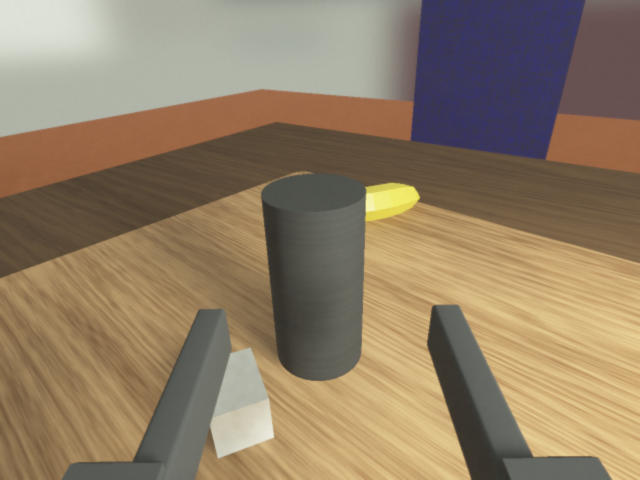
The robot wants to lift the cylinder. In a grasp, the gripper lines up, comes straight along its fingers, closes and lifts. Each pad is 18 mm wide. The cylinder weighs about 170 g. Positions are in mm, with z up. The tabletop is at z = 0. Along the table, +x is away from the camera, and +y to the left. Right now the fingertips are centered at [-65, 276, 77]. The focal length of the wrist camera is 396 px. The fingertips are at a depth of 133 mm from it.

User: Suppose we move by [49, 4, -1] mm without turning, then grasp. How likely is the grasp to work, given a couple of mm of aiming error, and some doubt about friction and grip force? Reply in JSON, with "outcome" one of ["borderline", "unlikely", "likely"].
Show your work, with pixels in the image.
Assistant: Open fingertips: [241, 256] and [392, 253]
Their height above the table: 77 mm
Way in: clear.
The fingers overlap it by 2 mm from their tips.
They meet a corner or a slope.
That's too steep for friction to hold.
Answer: {"outcome": "unlikely"}
